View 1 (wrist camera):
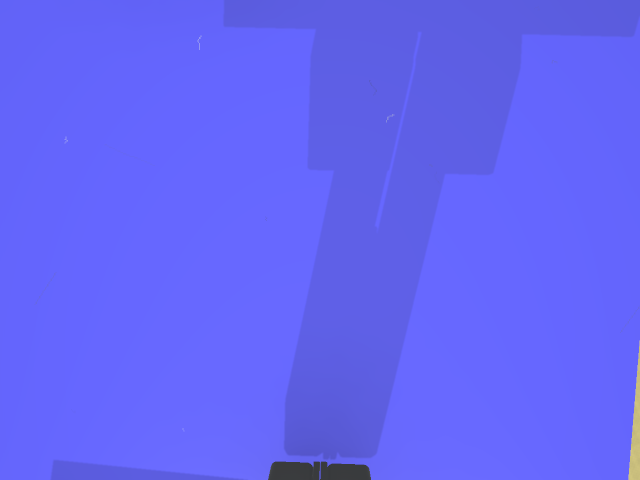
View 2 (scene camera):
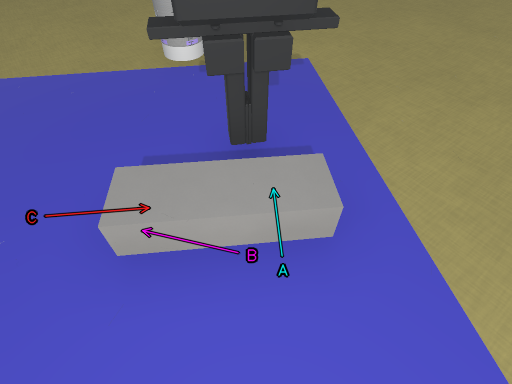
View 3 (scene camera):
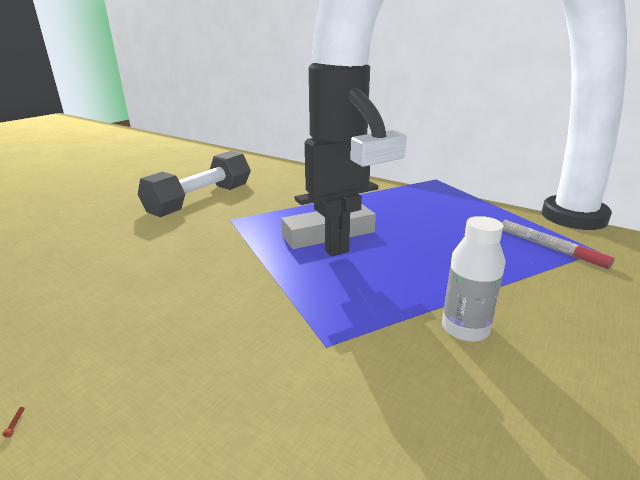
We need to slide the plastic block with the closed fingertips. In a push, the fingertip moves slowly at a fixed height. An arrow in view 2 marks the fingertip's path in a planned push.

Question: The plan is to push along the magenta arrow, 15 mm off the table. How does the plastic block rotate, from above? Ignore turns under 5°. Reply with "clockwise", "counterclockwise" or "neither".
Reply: clockwise
